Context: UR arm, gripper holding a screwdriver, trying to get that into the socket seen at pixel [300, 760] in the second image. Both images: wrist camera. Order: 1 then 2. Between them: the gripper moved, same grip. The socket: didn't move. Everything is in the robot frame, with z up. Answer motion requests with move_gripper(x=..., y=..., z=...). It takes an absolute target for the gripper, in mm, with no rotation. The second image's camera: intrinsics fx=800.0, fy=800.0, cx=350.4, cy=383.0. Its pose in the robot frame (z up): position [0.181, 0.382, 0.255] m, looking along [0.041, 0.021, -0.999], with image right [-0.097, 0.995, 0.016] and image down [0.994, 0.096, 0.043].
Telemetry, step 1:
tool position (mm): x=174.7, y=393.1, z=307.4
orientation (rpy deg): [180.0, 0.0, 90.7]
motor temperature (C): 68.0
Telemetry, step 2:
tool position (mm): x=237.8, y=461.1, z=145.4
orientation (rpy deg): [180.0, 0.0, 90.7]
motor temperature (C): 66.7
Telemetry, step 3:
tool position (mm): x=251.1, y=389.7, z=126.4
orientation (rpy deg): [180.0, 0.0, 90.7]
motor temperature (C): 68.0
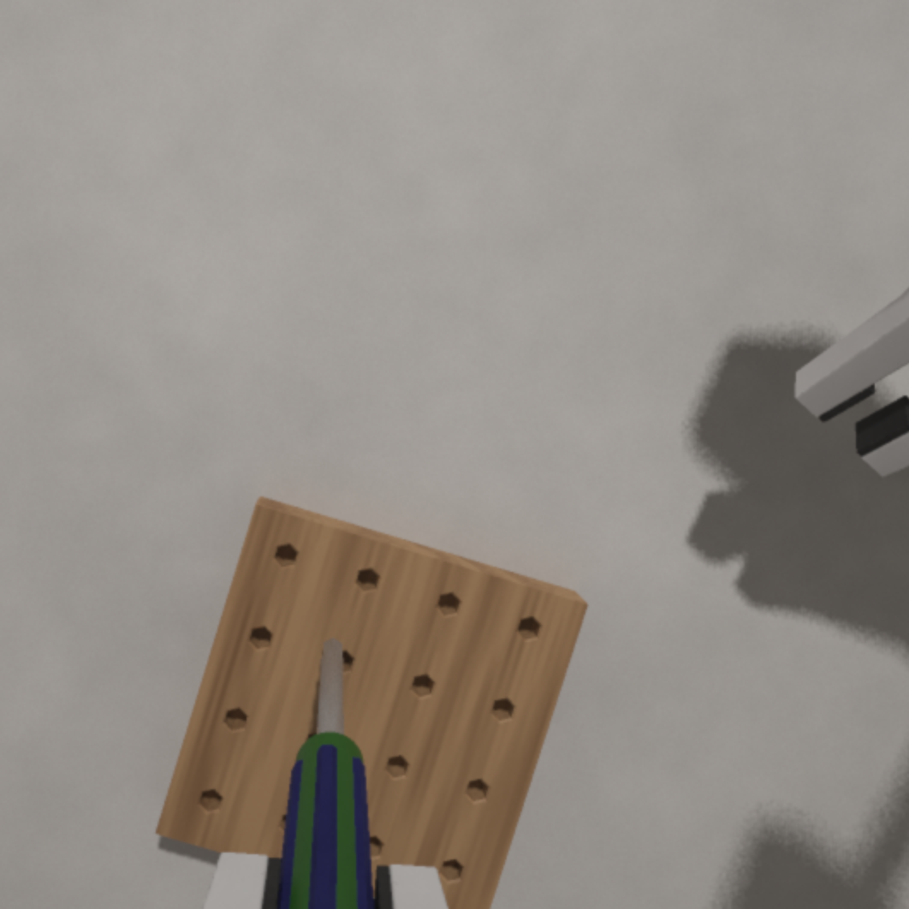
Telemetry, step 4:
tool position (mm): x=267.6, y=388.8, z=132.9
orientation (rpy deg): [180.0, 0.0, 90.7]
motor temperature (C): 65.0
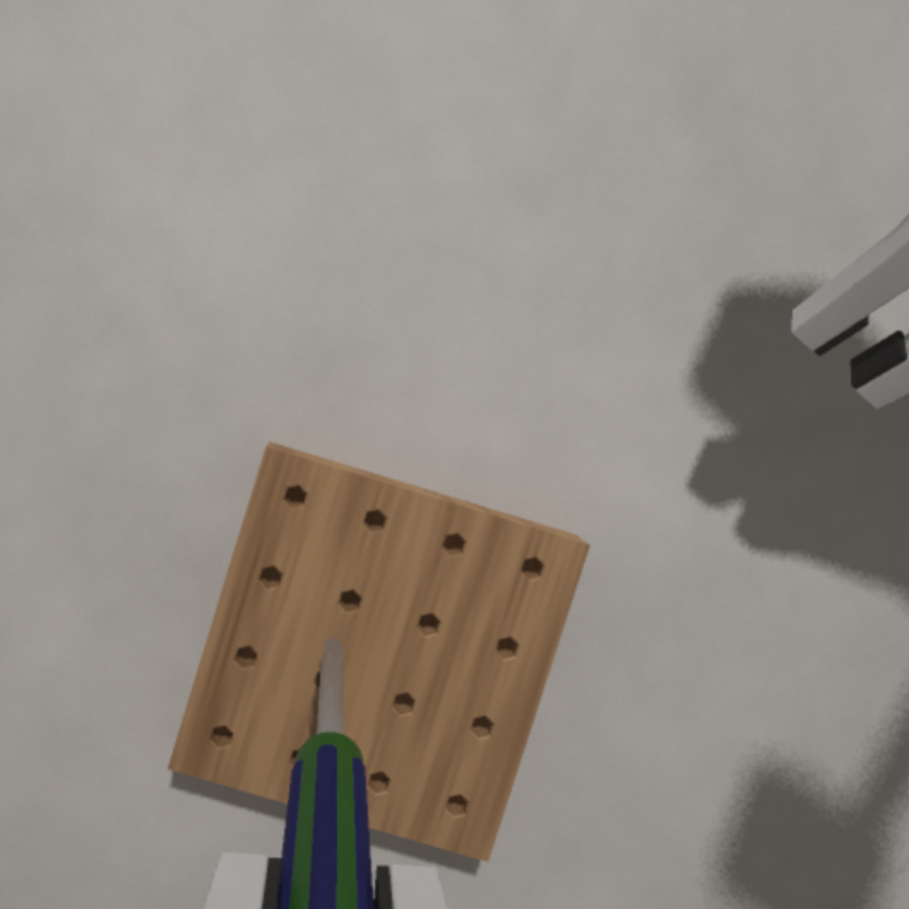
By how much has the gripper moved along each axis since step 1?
x=92.9, y=-4.3, z=-174.5

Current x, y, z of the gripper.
x=267.6, y=388.8, z=132.9

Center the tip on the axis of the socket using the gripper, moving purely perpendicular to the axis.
move_gripper(x=307.3, y=382.7, z=132.9)

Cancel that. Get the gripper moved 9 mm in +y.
move_gripper(x=267.6, y=397.8, z=132.9)
